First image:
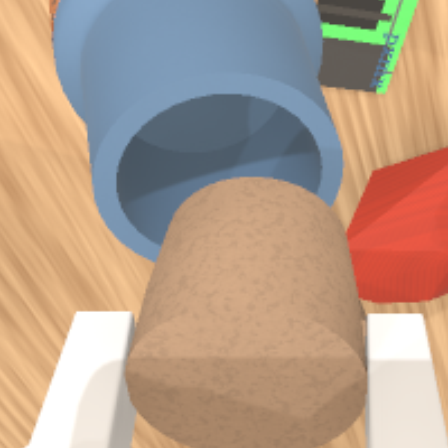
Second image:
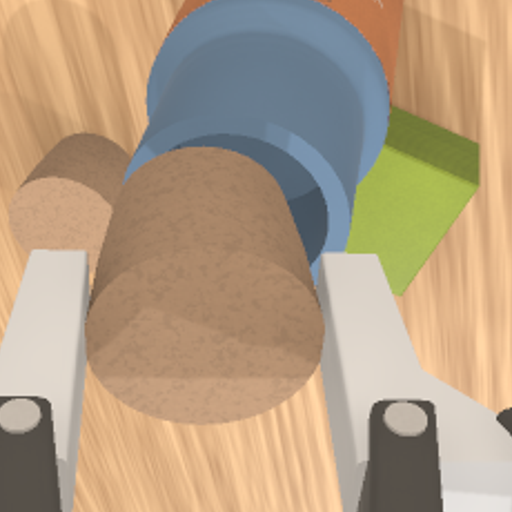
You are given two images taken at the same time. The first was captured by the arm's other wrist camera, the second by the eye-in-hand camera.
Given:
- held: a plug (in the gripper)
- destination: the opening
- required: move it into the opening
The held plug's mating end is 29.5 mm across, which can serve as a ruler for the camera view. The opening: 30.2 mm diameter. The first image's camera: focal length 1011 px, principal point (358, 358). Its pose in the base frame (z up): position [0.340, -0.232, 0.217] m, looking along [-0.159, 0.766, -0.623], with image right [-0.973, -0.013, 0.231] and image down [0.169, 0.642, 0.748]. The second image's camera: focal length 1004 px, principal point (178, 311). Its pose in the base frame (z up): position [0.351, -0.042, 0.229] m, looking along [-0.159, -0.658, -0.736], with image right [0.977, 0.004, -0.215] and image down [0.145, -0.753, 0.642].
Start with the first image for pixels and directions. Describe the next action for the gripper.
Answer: Tilt the plug's back end 13° to the right, pivoting on its leading end. Shift the plug 3 mm to the left and 6 mm toward the viewer. Then guide it straight in.
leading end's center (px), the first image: (258, 247)
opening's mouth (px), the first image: (221, 181)
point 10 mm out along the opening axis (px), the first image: (231, 226)
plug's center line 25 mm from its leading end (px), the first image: (248, 380)
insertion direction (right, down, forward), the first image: [-0.23, -0.75, 0.62]
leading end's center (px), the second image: (200, 221)
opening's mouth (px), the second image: (233, 217)
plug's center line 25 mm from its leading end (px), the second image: (204, 335)
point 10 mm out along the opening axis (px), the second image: (221, 254)
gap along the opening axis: 9 mm
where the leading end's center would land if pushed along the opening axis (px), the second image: (212, 186)
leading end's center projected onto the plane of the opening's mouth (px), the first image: (247, 205)
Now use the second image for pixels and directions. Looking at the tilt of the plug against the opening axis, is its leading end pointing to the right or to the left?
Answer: left
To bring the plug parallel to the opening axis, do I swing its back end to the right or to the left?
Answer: left
